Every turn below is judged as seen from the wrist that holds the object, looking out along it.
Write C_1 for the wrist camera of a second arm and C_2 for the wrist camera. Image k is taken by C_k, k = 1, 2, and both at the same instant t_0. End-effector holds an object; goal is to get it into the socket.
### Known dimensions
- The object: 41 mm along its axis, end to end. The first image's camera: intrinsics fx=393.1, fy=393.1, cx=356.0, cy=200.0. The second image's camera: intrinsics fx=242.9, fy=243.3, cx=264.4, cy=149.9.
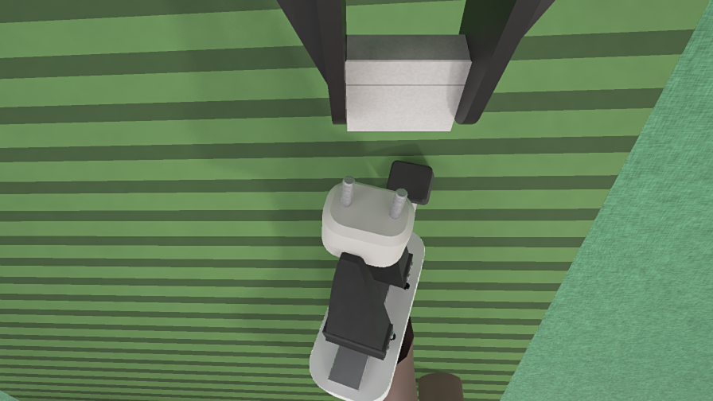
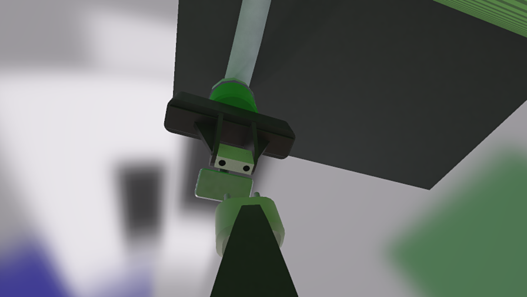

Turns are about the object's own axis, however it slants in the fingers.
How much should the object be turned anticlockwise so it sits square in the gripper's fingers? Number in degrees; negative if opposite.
5.5
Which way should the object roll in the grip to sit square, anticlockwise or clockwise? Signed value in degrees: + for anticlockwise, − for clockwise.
5.5
